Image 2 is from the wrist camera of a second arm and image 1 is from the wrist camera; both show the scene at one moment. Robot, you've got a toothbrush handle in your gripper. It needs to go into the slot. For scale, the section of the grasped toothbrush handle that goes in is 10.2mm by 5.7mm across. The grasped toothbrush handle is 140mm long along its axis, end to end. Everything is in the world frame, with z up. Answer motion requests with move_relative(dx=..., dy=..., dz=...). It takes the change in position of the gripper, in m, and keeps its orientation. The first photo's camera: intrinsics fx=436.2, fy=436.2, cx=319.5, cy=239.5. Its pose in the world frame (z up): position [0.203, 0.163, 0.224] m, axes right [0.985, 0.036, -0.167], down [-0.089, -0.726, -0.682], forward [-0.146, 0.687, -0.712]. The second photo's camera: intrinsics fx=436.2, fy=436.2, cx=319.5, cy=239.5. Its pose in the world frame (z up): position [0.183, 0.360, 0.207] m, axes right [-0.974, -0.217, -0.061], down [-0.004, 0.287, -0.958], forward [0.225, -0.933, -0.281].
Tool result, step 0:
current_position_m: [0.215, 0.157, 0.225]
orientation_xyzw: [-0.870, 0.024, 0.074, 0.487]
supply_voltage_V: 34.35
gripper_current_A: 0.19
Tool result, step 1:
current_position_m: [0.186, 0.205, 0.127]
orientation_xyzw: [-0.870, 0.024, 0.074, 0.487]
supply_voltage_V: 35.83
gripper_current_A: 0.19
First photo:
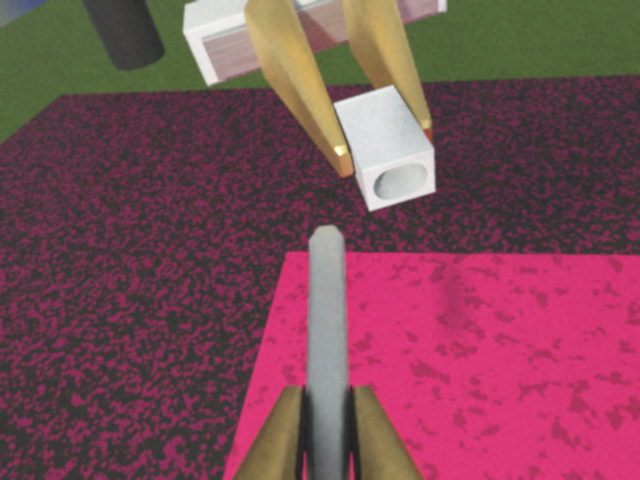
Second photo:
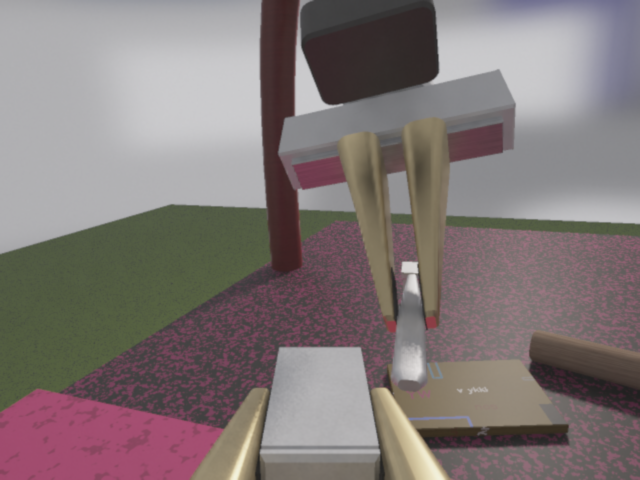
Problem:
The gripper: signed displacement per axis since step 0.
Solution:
[-0.029, 0.048, -0.098]

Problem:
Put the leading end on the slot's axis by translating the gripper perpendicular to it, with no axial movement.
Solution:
move_relative(dx=0.024, dy=0.005, dz=0.007)
